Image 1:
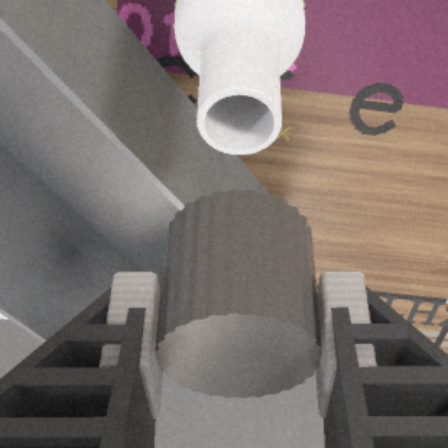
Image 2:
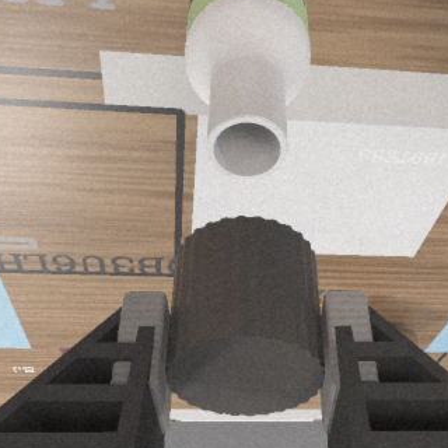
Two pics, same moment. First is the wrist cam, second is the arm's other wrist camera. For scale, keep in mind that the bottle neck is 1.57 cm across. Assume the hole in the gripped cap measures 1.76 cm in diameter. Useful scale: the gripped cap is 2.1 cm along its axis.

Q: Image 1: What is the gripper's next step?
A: It's lined up and straight, so push it straight on.
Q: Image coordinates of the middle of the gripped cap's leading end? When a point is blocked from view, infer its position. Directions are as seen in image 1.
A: (239, 241)
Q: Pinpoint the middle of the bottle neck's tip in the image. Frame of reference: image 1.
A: (239, 123)
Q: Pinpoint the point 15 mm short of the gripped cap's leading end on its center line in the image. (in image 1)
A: (239, 321)
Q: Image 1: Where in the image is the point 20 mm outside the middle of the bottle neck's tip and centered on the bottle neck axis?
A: (239, 203)
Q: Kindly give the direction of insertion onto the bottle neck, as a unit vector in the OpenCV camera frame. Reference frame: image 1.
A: [0.00, -0.81, 0.59]
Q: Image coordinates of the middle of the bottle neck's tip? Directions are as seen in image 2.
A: (247, 150)
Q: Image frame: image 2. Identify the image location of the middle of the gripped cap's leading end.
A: (246, 265)
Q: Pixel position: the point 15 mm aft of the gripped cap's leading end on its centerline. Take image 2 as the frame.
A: (245, 342)
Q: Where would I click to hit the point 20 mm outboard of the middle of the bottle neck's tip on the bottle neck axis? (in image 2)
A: (246, 226)
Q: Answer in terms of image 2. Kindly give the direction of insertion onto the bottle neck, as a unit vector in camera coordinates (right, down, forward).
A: [0.00, -0.80, 0.60]
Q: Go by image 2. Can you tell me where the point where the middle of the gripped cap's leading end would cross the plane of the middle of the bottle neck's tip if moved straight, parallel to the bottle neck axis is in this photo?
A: (246, 151)
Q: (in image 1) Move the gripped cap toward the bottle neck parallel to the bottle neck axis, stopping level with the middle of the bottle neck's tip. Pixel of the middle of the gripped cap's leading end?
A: (239, 122)
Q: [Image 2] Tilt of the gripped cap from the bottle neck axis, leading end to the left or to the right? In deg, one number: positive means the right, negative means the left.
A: 0
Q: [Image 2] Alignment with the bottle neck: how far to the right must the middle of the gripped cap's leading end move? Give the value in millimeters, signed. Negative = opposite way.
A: 0.1
